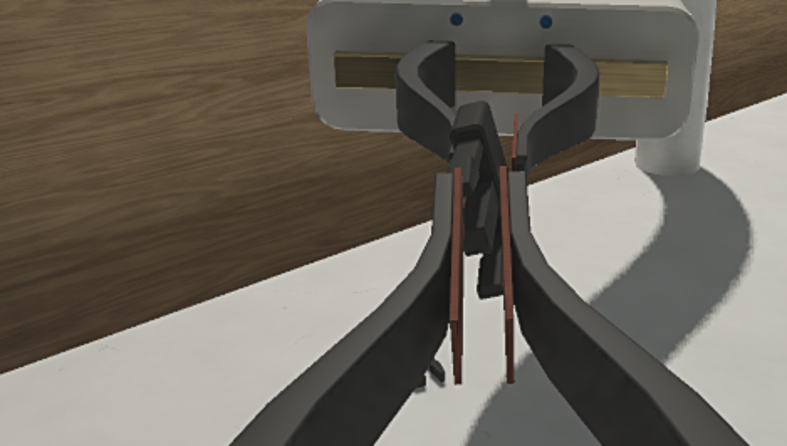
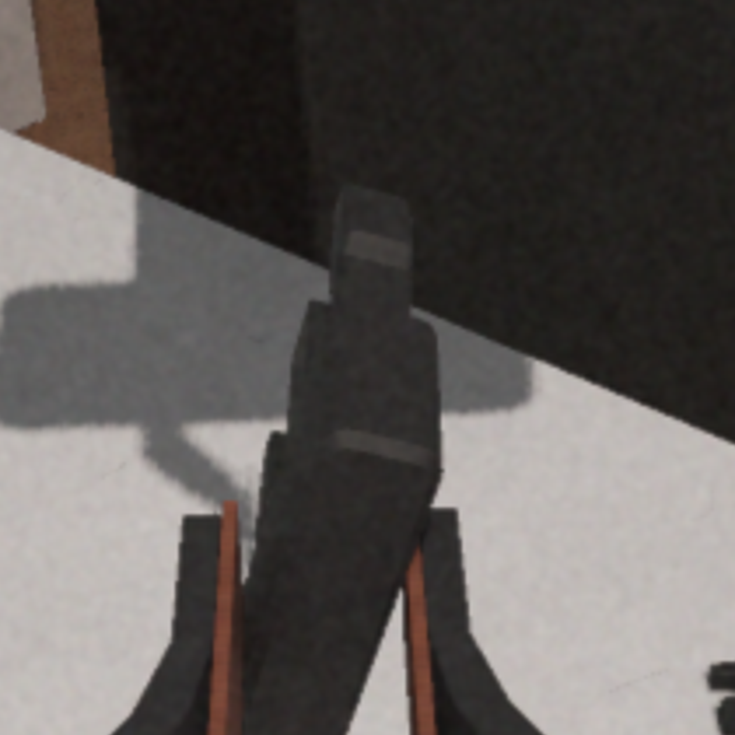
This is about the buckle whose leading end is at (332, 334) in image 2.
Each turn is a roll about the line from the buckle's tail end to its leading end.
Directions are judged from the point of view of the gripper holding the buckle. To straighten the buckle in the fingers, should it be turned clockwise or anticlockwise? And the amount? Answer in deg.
17 deg anticlockwise
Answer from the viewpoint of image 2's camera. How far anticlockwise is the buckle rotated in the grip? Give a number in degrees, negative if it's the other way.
-17
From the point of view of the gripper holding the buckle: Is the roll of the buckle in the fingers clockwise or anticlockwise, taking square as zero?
Clockwise
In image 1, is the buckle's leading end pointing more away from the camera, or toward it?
Toward
